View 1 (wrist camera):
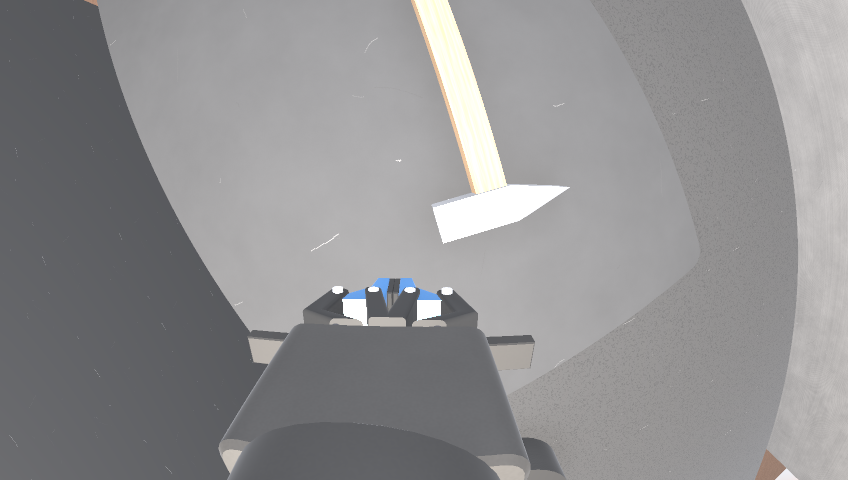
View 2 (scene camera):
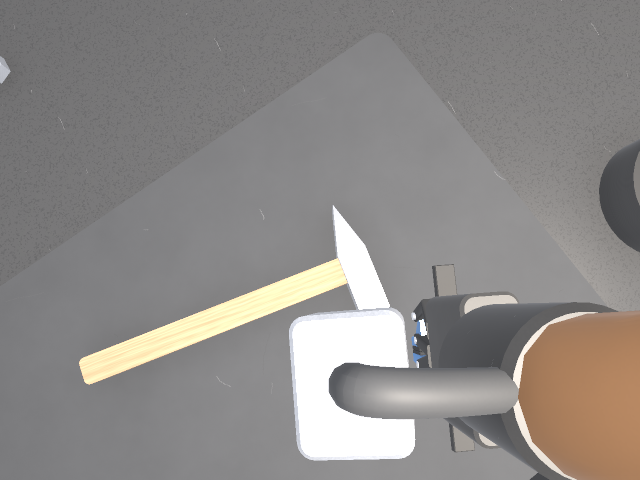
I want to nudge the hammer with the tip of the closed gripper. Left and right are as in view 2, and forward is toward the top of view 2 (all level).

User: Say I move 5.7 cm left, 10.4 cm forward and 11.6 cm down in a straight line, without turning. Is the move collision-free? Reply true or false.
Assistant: false
